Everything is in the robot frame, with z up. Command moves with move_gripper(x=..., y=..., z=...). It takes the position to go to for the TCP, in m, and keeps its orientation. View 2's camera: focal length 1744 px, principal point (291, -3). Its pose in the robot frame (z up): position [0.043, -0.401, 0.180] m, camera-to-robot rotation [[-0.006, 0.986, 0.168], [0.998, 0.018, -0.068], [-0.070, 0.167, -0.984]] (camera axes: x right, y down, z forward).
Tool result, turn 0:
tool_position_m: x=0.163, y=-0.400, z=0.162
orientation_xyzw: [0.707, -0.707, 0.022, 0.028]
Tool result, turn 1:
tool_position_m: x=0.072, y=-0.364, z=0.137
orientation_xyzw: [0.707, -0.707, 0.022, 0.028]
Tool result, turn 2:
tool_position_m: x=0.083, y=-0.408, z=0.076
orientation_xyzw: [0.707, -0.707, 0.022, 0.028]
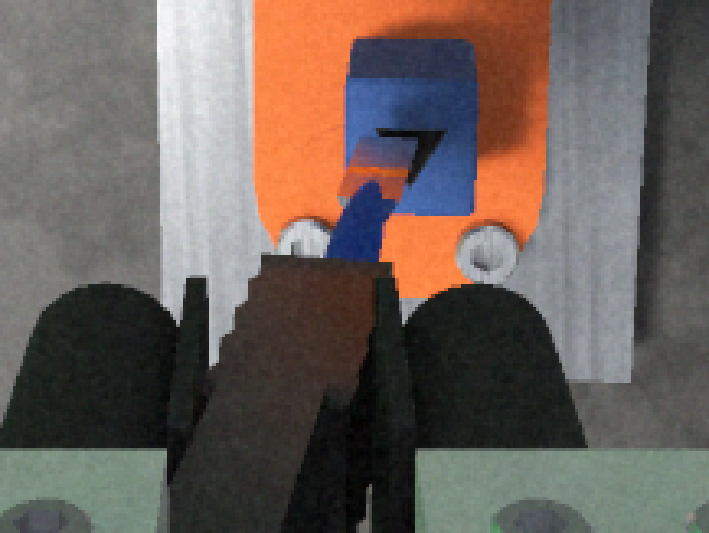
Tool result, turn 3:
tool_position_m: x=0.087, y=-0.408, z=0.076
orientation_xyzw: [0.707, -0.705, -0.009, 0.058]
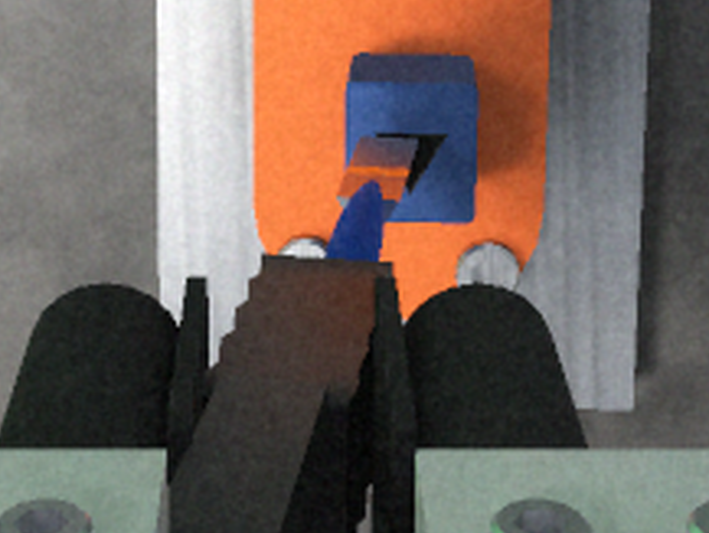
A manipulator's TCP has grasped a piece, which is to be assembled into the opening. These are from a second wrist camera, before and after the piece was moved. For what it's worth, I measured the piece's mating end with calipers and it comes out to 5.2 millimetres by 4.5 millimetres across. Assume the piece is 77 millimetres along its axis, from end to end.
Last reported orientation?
[0.707, -0.705, -0.009, 0.058]

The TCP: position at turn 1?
x=0.072, y=-0.364, z=0.137

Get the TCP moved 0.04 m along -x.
move_gripper(x=0.047, y=-0.408, z=0.076)
